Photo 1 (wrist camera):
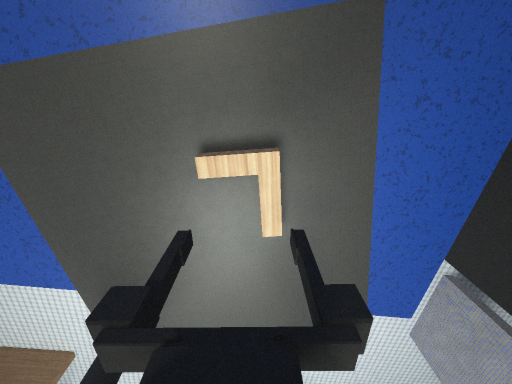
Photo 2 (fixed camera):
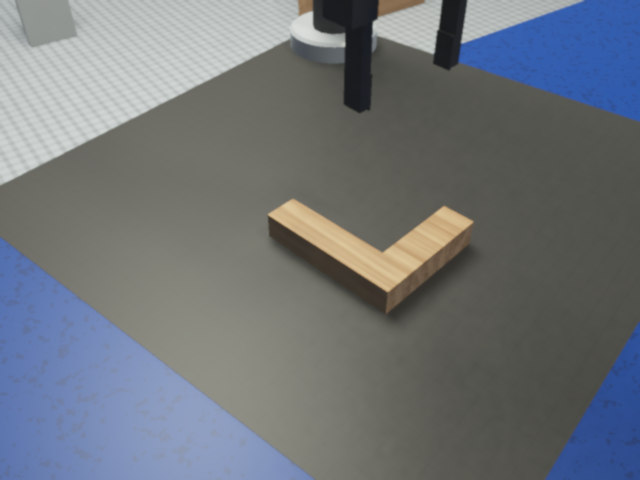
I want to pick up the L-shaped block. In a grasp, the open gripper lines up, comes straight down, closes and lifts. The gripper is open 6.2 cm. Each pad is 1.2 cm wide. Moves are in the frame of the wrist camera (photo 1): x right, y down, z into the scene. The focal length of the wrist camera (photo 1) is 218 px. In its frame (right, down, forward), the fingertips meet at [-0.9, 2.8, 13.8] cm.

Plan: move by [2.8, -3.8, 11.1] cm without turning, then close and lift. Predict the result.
It's held firmly, and lifts cleanly.

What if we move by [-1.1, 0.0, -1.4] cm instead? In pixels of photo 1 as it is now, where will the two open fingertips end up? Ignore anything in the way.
[165, 242] and [274, 241]

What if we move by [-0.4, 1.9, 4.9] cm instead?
[204, 247] and [277, 246]
